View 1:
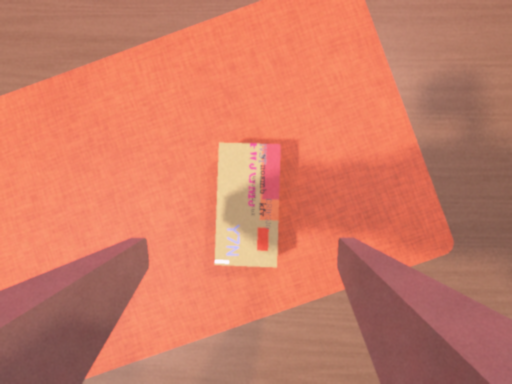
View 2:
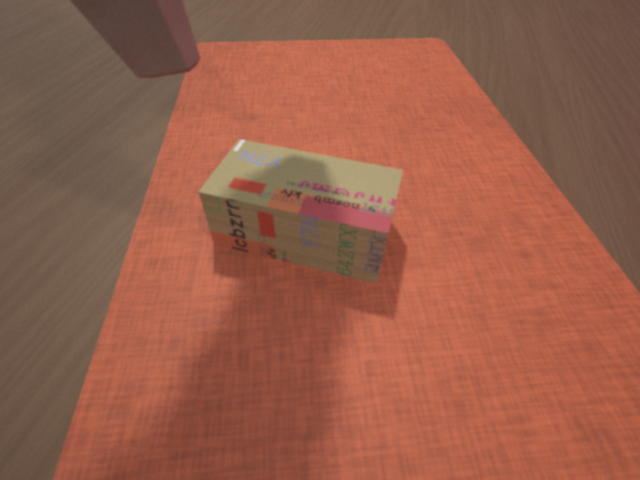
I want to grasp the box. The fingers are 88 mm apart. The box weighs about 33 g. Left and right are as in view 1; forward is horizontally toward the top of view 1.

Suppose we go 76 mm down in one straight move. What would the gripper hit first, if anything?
Nothing
